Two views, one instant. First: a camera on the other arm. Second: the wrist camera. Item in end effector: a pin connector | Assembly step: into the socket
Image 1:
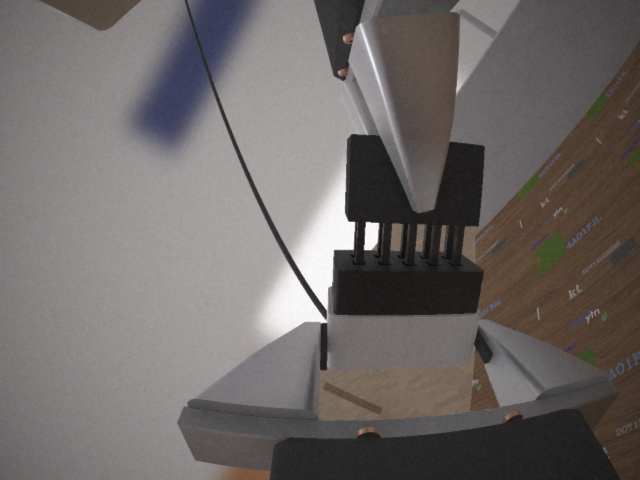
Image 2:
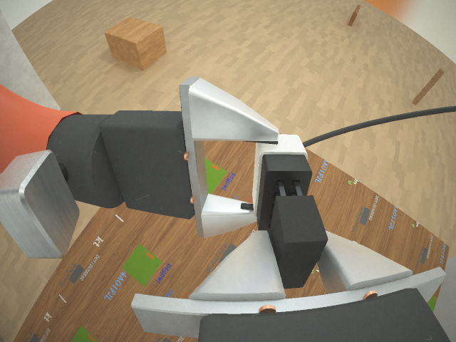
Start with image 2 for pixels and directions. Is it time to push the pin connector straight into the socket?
Yes. It's lined up and straight, so guide it straight in.
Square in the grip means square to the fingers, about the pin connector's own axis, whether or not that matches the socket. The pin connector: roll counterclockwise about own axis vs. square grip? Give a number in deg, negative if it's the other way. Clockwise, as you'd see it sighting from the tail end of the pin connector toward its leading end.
0
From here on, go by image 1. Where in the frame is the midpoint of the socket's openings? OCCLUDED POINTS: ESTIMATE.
(406, 260)
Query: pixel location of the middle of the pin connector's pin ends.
(406, 259)
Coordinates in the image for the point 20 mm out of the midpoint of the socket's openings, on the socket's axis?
(411, 199)
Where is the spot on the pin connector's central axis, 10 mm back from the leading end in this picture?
(409, 229)
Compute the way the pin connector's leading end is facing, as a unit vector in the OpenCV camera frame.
[-0.03, 0.98, 0.21]
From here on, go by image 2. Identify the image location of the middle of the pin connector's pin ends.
(283, 206)
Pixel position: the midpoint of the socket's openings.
(283, 206)
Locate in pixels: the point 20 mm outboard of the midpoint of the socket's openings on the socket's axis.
(289, 235)
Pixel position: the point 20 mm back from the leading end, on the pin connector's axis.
(289, 236)
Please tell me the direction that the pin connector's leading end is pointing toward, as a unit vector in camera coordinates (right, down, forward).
[0.01, -0.59, 0.81]
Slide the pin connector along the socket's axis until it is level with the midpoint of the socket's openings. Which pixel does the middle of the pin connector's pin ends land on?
(283, 206)
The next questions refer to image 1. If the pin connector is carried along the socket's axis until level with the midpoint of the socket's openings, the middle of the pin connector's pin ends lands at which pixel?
(406, 260)
